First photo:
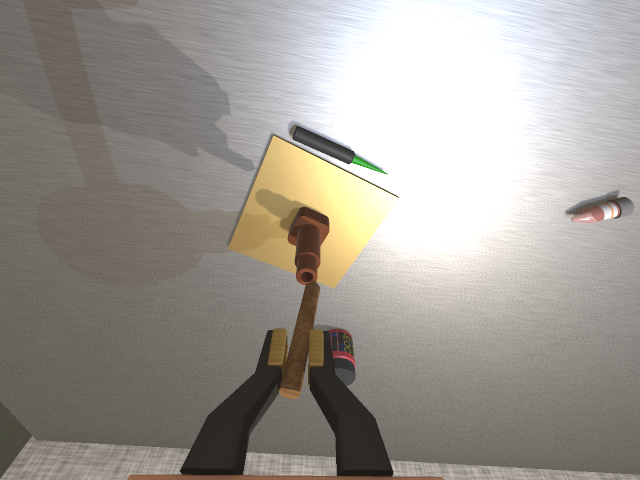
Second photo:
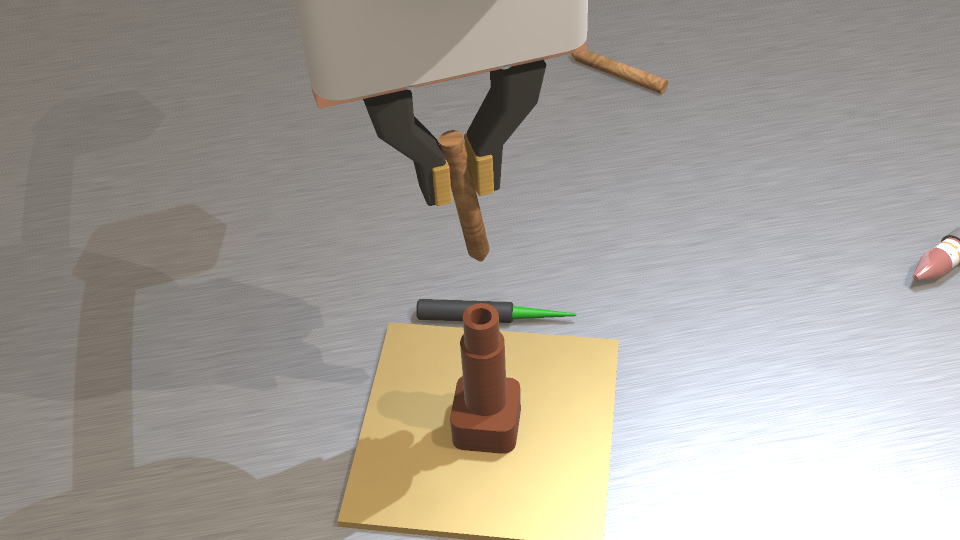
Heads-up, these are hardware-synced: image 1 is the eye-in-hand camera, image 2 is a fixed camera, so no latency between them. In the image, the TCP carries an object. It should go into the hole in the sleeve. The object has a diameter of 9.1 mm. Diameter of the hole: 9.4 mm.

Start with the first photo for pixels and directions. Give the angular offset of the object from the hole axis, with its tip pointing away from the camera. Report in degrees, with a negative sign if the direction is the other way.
-1

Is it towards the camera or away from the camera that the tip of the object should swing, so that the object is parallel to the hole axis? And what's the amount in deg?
Away, 1°

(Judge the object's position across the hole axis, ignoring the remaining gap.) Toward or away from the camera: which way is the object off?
Toward the camera

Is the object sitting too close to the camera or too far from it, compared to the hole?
Too close

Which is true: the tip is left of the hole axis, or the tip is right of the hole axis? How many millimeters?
Right, 4.9 mm

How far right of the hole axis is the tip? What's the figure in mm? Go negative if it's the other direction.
4.9

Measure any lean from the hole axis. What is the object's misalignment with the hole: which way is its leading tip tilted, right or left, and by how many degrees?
Right, 8 degrees

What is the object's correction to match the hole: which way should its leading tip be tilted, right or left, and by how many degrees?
Left, 8 degrees

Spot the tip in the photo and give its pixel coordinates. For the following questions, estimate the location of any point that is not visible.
[314, 281]

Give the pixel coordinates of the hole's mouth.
[306, 277]

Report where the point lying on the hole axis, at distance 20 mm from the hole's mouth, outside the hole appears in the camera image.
[305, 298]

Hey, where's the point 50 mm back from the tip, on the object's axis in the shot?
[297, 355]

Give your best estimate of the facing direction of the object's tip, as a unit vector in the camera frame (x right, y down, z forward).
[0.13, -0.56, 0.82]

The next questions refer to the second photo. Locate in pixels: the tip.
[480, 259]

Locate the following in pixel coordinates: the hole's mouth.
[480, 316]

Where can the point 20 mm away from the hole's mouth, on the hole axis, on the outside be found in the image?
[478, 283]

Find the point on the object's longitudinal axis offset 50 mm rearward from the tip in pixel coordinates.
[459, 172]

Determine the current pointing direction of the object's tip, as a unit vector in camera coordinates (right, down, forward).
[0.17, 0.66, 0.73]

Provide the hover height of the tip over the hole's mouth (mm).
19.5 mm

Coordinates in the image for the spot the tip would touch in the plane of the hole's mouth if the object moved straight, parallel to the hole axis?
[482, 291]

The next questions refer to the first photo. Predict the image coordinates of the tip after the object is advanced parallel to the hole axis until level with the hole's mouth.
[314, 261]

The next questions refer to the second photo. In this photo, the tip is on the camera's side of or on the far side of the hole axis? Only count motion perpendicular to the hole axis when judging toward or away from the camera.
Far side

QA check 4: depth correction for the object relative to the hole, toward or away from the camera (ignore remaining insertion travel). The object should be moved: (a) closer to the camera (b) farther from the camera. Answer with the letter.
a

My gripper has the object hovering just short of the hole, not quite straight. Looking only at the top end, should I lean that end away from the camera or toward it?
Away from the camera.

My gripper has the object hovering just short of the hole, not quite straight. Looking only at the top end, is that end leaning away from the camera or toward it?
Toward the camera.

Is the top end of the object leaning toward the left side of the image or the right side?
Left side

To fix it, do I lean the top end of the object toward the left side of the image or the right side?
Right side
